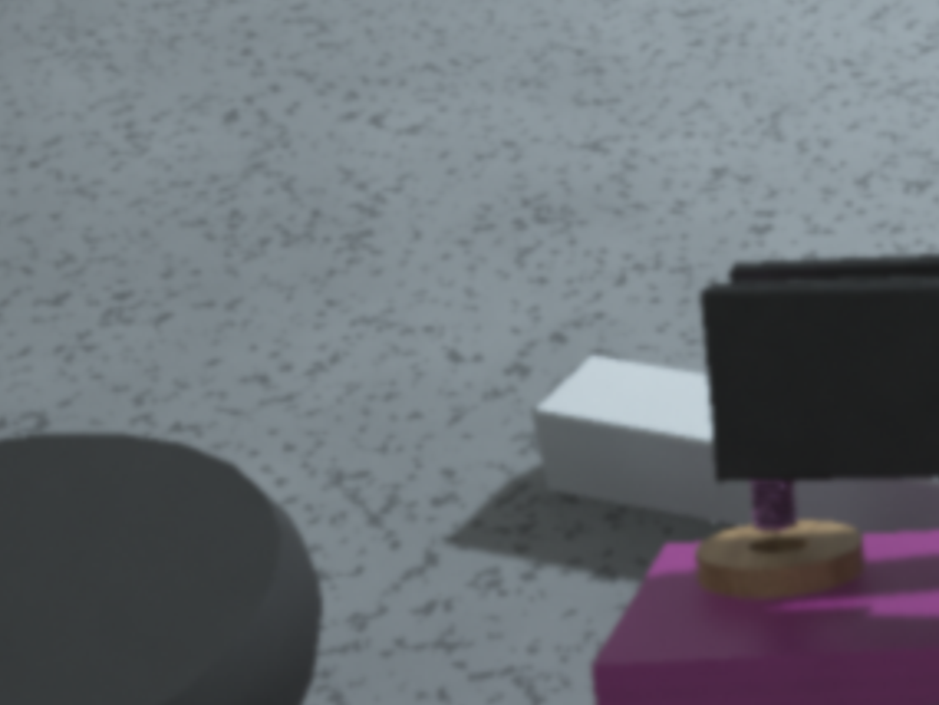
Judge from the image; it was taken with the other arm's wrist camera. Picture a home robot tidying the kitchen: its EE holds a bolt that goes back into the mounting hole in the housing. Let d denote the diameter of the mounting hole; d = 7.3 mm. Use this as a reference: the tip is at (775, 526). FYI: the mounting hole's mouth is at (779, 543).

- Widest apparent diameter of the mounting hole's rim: 57 px
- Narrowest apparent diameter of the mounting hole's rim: 15 px
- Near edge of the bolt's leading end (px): (775, 532)
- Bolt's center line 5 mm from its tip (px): (772, 488)
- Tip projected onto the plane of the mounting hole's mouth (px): (777, 546)
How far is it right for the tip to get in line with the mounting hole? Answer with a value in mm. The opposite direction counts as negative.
0.4
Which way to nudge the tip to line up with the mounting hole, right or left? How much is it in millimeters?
0.4 mm right
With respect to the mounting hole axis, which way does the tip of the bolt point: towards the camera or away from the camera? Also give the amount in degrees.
0°
